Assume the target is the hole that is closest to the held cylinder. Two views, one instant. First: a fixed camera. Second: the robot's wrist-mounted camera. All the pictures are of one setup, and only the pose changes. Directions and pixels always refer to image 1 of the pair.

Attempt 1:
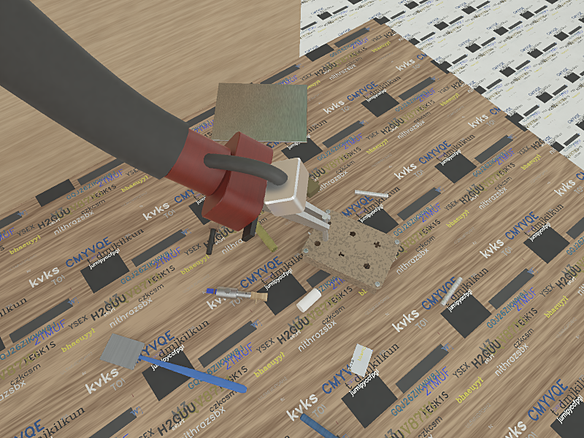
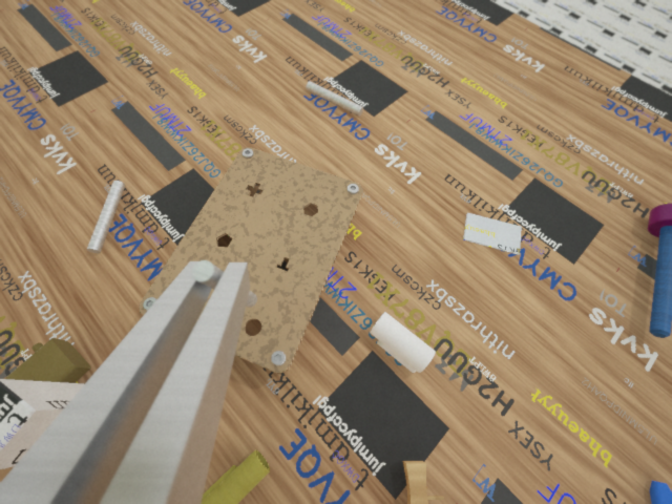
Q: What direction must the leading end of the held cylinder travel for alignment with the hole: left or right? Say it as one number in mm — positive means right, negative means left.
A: -8.8
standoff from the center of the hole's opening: 12.0 mm

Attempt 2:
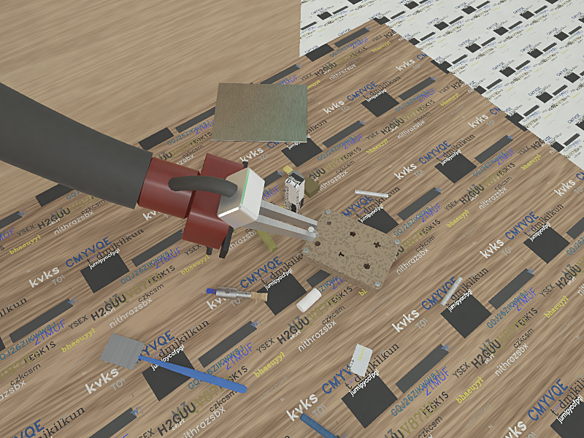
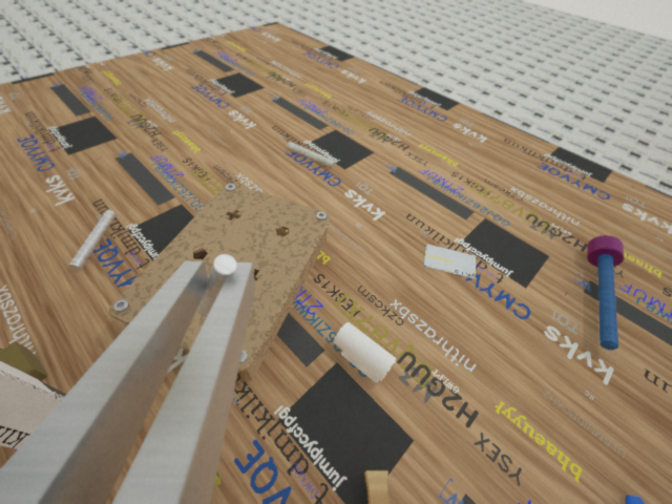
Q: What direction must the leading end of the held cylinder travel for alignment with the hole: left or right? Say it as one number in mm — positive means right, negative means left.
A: 2.0
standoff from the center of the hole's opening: 20.6 mm
